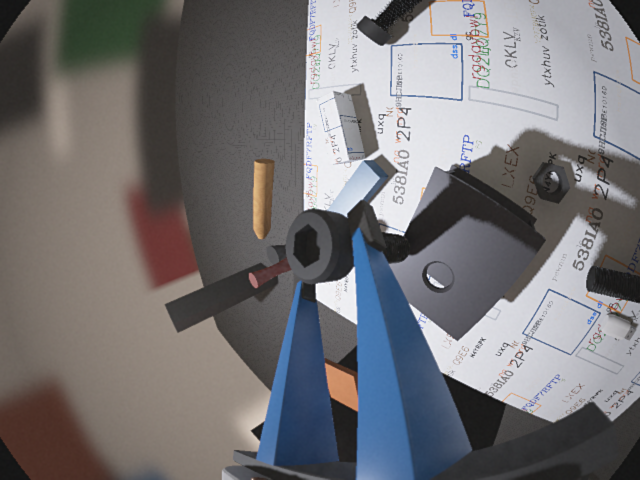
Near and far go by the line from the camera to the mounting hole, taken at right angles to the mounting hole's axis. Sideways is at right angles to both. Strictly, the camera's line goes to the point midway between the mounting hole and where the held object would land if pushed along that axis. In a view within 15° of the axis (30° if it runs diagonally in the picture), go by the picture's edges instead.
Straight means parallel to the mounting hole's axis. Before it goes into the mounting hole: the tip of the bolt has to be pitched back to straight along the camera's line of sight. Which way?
Toward the lens
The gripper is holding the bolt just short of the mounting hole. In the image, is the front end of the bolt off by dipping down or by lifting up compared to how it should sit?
down
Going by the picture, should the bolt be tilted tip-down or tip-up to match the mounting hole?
tip-up
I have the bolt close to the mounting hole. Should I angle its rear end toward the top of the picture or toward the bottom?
Bottom
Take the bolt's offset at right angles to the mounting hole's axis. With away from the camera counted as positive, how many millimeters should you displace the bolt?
-2.9 mm
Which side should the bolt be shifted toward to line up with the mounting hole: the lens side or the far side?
the lens side
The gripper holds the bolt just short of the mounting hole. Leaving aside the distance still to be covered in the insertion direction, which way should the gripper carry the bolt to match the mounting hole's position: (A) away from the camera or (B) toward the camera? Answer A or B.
B
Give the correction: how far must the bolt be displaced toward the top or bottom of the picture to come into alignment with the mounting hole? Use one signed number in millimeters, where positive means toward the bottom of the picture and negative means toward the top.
+34.4 mm
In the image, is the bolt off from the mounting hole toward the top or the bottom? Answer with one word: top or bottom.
top
